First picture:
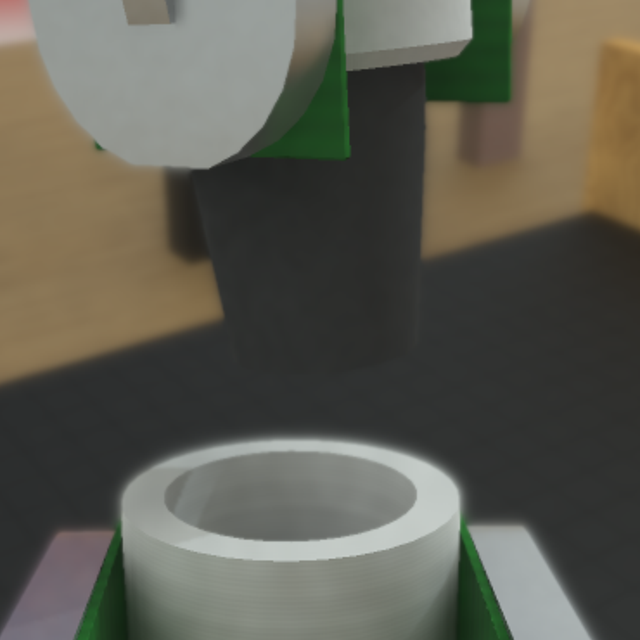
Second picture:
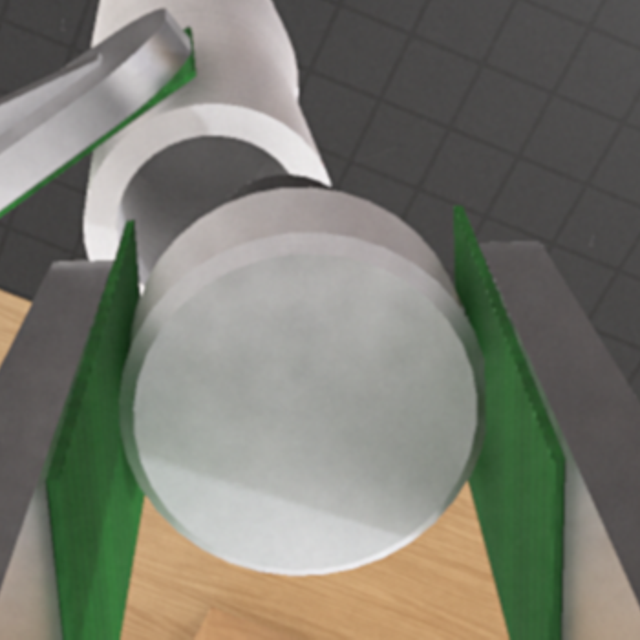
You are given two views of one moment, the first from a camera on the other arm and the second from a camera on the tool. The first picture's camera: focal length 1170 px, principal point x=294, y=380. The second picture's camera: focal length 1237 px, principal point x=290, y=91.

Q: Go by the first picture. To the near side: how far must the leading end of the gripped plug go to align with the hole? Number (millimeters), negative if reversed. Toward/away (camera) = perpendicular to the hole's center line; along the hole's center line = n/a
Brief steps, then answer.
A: The first picture: tip at x=325, y=347, hole at x=290, y=491
The second picture: tip at x=286, y=248, hole at x=211, y=225
Let g be the gap along the axis, d the offset away from the first picture's camera, and s the offset to the right in the first picture
s ≈ 2.6 mm
In the first picture it looks 10.4 mm out along the axis: 0.94 g + 0.35 d - 0.01 s = 10.4
In the second picture it looks 6.2 mm across the axis (right is positive): 0.88 d + 0.48 s = 6.2
Solving: g = 9.0 mm, d = 5.6 mm
=> 5.6
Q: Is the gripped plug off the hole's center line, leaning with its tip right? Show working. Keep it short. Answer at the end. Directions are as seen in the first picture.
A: Tip at x=325, y=347
10 mm back along its center line: x=312, y=211
If it were straight, that would be at x=324, y=210
The difference has a component of 12.1 px left
At about 14.12 px/mm, that's 12.1 / 14.12 = 0.9 mm
Its rear end leans asin(0.9 / 10) = 5° that way, so its tip points right
=> Yes
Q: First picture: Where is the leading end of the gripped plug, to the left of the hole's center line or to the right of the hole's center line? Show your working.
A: Tip at x=325, y=347, hole at x=290, y=491
Gap along the axis ≈ 9.0 mm
Pushed straight in, it lands at x=325, y=464
Its miss has a component of 35.3 px right
Scale that way ≈ 13.72 px/mm
Offset = 35.3 / 13.72 = 2.6 mm
=> Right
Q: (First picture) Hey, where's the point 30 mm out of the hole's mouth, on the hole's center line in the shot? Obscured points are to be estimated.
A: x=284, y=49
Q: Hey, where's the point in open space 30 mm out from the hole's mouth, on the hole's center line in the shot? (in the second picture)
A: x=231, y=381
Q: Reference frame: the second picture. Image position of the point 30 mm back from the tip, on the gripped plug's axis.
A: x=305, y=406
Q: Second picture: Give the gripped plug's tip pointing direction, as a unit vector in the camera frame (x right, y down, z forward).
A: [-0.04, -0.21, 0.98]
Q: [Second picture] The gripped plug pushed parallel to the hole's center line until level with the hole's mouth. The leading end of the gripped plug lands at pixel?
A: x=276, y=211
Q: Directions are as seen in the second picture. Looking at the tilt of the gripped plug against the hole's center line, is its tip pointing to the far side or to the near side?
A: Far side
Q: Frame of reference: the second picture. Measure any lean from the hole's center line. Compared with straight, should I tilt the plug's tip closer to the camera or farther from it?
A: Closer to the camera.
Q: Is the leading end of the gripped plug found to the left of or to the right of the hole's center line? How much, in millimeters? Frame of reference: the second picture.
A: Right, 6.3 mm
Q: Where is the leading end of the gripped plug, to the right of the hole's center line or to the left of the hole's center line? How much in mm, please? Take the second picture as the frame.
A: Right, 6.3 mm
